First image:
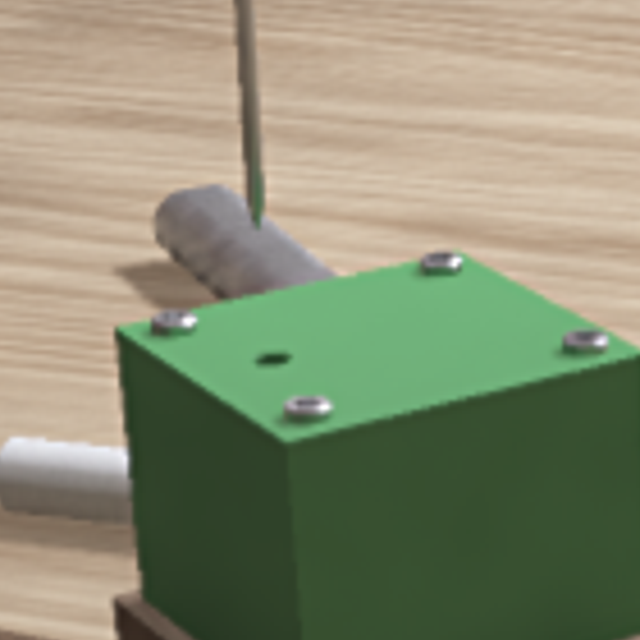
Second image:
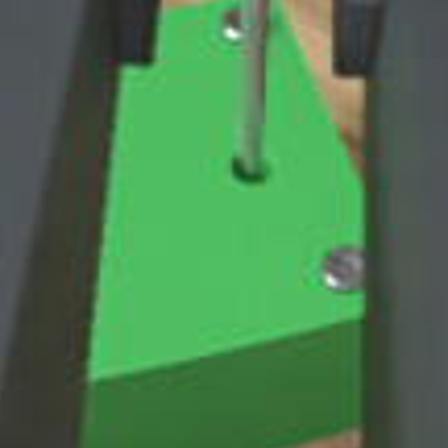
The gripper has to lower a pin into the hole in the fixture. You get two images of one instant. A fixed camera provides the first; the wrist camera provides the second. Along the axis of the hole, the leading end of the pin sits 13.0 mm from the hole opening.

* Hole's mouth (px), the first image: (271, 358)
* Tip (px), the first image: (257, 230)
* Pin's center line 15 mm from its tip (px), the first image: (250, 108)
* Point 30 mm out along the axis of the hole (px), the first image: (250, 114)
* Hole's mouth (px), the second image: (253, 166)
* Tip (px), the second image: (250, 172)
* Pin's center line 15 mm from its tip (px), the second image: (252, 86)
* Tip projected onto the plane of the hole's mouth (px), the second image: (246, 234)
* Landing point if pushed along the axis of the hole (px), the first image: (265, 332)

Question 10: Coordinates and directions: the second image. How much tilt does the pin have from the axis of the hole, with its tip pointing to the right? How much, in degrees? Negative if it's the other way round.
1

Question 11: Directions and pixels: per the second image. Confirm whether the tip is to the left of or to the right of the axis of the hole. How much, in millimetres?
0.2 mm left

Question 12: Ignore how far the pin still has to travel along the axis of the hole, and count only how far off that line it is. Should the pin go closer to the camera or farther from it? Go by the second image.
Farther
